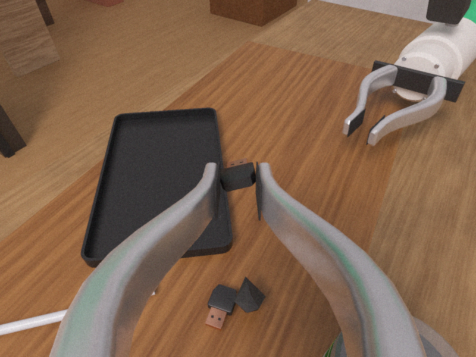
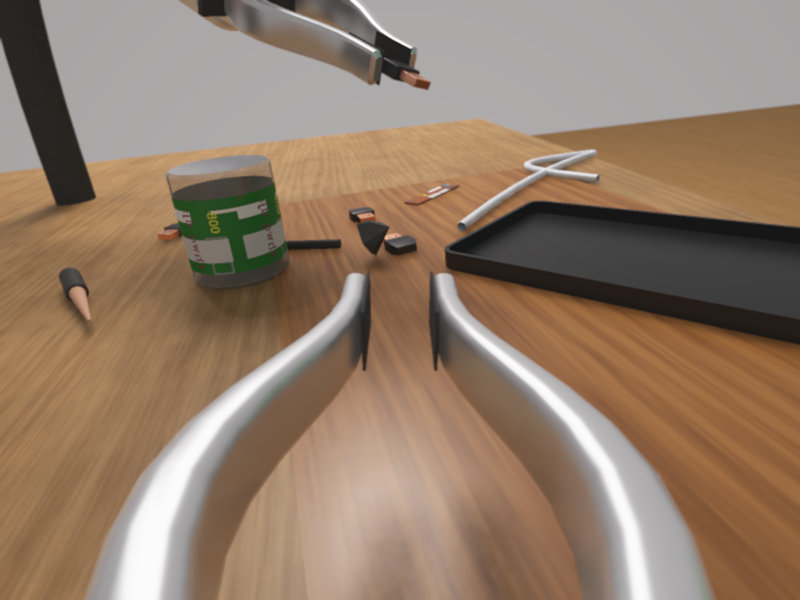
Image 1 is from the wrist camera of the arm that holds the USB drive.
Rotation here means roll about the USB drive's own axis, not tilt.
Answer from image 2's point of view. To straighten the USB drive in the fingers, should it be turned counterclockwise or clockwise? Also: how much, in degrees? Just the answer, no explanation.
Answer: Counterclockwise, 14.5°
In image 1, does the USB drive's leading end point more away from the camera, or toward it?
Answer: Away
